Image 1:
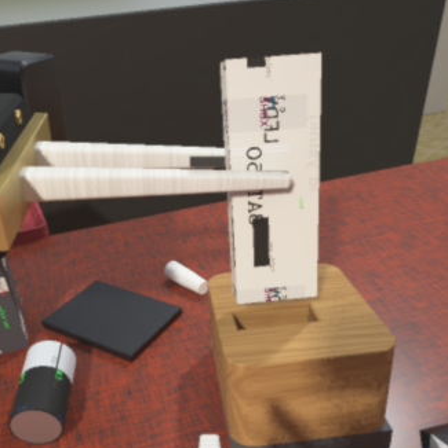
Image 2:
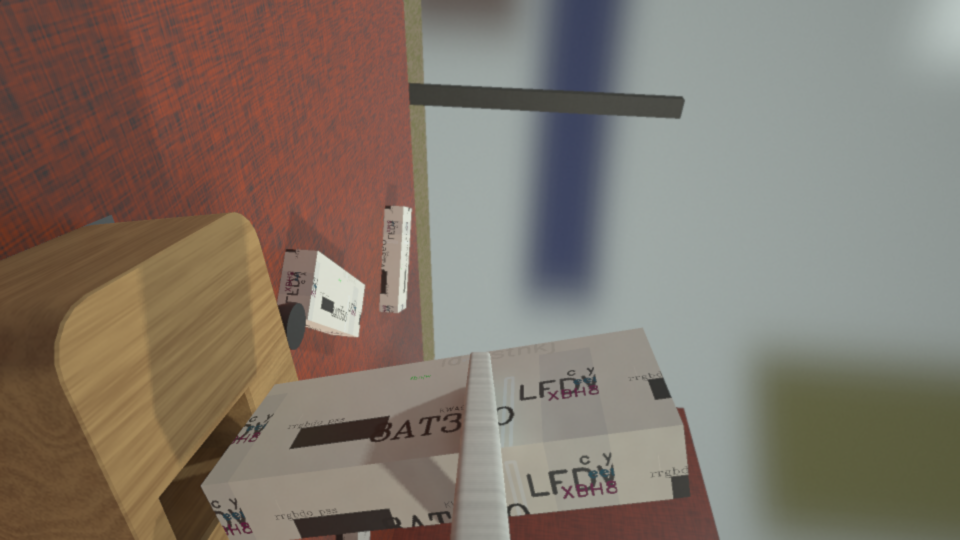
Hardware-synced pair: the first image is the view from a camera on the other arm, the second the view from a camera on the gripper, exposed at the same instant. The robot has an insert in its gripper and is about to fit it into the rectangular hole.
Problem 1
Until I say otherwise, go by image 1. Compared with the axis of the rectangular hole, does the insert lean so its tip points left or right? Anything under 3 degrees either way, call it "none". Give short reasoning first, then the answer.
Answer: Tip at (273, 293)
50 mm back along its center line: (271, 182)
If it were straight, that would be at (272, 185)
The difference has a component of 1.7 px left
At about 2.41 px/mm, that's 1.7 / 2.41 = 0.7 mm
Its back end leans asin(0.7 / 50) = 1° that way, so its tip points right
Answer: none
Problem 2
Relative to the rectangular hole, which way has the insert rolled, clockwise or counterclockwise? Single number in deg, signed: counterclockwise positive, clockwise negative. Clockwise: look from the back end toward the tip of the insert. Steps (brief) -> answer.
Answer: Across its tip, its midline runs from (234, 297) to (311, 290)
Matched to the rectangular hole, that would run from (234, 297) to (311, 290)
So it's rolled about 0°
Answer: 0
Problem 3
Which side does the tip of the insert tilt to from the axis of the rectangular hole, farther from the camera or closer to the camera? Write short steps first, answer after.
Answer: If it were straight, the insert would be seen about 64° from end-on
It's seen about 70° from end-on
Its back end leans 70 - 64 = 6° farther from the camera, so its tip points closer to the camera
Answer: Closer
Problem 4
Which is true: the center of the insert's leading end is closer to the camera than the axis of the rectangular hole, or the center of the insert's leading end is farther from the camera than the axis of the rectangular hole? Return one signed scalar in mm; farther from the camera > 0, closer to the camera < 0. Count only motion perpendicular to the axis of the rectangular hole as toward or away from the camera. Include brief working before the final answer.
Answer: Image 1: tip at (273, 293), rectangular hole at (274, 315)
Image 2: tip at (255, 456), rectangular hole at (222, 467)
Let g be the gap along the axis, d the offset away from image 1's camera, and s the offset to the right in image 1
s ≈ -0.6 mm
In image 1 it looks 10.0 mm out along the axis: 0.88 g + 0.48 d = 10.0
In image 2 it looks -2.3 mm across the axis (down is positive): -0.87 d - 0.5 s = -2.3
Solving: g = 9.7 mm, d = 3.0 mm
Answer: +3.0
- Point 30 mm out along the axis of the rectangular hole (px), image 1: (274, 255)
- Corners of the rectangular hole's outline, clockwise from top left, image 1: (232, 310), (308, 302), (319, 320), (238, 329)
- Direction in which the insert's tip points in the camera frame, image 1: [0.07, 0.91, 0.42]
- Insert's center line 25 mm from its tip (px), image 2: (352, 444)
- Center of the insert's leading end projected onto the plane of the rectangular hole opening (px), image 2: (218, 458)
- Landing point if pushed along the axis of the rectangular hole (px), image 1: (273, 312)
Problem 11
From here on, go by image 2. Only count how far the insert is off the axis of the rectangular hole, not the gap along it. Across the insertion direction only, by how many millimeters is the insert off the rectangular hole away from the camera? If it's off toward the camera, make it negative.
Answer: -2.0 mm
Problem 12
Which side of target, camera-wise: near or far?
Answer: Near.
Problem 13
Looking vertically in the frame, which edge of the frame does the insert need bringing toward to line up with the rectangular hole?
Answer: The bottom edge
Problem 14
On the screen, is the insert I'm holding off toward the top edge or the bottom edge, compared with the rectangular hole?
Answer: top
